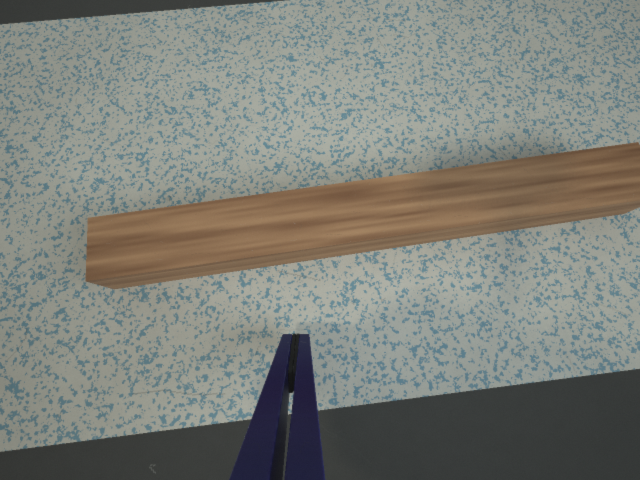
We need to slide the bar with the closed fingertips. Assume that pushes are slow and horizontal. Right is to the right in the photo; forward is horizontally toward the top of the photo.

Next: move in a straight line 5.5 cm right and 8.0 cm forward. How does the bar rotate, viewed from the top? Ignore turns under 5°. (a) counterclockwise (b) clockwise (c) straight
c
